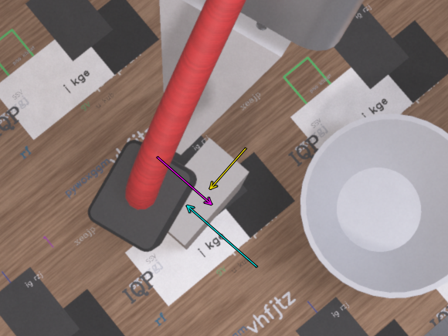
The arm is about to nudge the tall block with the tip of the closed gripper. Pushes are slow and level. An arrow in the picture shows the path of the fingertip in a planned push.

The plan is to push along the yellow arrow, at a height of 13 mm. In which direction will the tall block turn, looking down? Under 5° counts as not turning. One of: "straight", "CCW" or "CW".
straight
